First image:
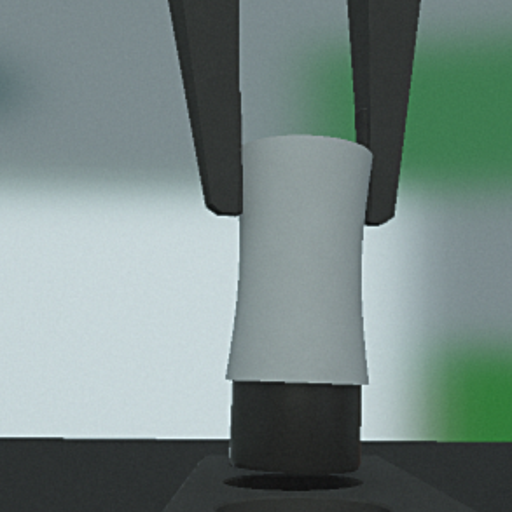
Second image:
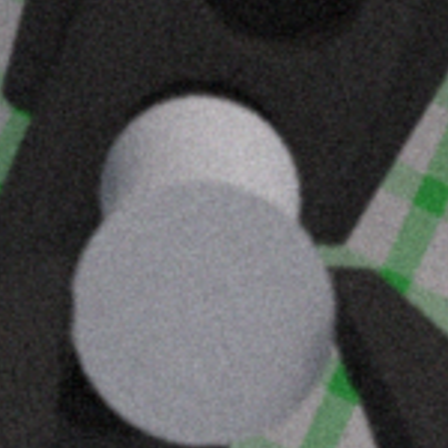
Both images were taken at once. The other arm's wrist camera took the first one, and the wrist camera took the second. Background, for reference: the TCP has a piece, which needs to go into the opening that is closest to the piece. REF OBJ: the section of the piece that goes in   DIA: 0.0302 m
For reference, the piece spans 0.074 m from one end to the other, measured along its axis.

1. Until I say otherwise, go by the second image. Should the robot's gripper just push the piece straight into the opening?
Yes. It's lined up and straight, so push it straight in.
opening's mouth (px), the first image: (292, 481)
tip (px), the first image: (294, 466)
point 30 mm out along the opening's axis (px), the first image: (291, 350)
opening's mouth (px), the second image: (200, 164)
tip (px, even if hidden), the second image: (198, 168)
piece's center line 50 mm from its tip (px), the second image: (200, 254)
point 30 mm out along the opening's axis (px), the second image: (207, 213)
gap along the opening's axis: 3.3 mm
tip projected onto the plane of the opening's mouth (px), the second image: (198, 163)
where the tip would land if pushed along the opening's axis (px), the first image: (294, 481)
